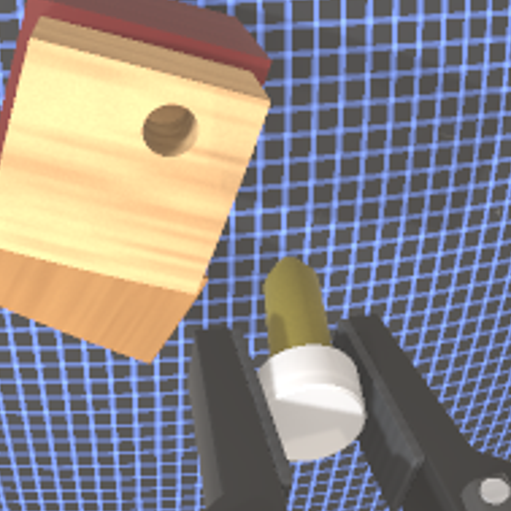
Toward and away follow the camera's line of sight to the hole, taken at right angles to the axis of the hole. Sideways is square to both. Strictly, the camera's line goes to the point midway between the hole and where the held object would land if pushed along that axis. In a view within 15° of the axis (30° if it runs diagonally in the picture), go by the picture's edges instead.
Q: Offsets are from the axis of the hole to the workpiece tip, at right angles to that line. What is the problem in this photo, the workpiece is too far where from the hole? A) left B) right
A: B

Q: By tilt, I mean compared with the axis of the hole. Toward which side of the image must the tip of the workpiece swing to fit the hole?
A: Left

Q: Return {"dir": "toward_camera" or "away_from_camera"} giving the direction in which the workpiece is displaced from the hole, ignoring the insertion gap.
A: {"dir": "away_from_camera"}

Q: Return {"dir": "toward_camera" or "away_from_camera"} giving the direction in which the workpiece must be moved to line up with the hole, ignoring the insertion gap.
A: {"dir": "toward_camera"}
